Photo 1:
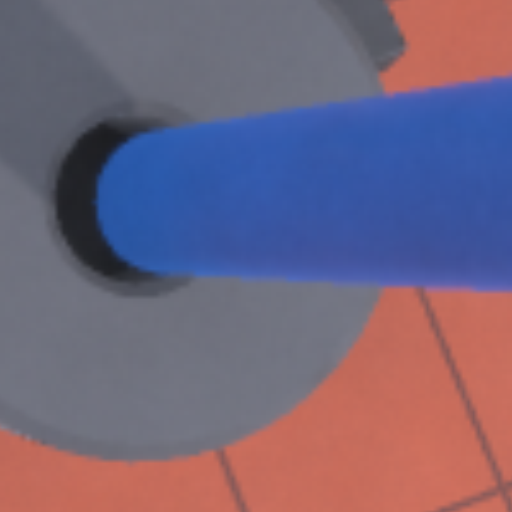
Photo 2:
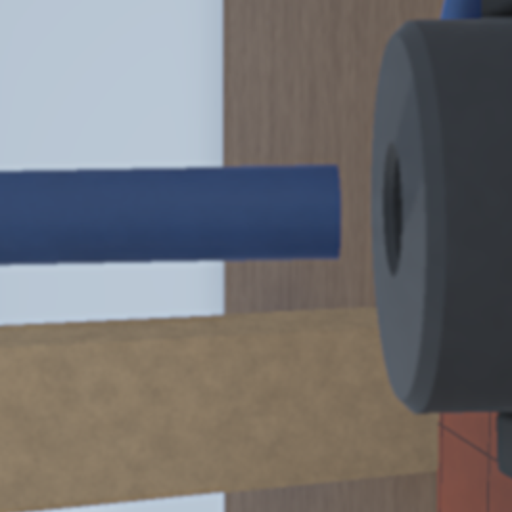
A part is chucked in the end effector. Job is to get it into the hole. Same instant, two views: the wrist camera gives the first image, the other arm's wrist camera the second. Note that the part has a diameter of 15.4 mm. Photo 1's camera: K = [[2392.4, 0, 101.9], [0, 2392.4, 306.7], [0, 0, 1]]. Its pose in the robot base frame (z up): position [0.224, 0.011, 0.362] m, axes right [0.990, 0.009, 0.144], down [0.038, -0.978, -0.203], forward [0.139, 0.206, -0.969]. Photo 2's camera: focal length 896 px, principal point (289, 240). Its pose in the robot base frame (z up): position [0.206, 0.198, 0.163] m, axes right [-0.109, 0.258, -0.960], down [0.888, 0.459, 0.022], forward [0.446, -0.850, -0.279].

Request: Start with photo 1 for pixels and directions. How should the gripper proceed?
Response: It's lined up and straight, so slide it straight in.
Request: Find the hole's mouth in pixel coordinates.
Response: (140, 198)
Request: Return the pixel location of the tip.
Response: (165, 201)
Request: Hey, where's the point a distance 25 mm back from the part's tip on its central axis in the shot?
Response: (236, 198)
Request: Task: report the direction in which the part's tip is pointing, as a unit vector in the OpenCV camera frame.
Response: [-0.25, -0.03, 0.97]
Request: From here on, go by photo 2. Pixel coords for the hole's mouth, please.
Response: (391, 209)
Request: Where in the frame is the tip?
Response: (337, 211)
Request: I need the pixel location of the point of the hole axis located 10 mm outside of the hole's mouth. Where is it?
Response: (329, 210)
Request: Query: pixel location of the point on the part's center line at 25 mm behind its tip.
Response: (182, 214)
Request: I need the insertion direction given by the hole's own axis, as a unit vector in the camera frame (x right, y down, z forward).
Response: [1.00, -0.02, 0.03]
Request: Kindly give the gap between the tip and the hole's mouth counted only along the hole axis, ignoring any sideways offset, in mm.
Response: 9
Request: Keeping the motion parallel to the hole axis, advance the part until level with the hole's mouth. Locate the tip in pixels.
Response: (391, 210)
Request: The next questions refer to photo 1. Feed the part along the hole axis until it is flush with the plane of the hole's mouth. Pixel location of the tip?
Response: (143, 203)
